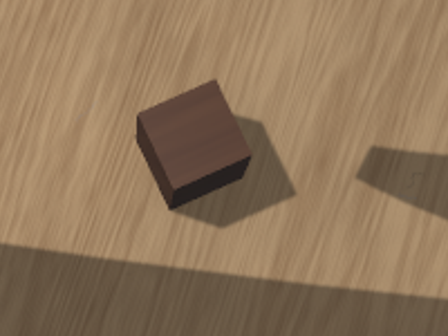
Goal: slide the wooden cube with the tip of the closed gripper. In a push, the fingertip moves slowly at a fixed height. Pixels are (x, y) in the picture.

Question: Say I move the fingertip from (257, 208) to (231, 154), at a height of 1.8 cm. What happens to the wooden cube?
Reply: It slides, and turns counterclockwise by about 35° (seen from above).
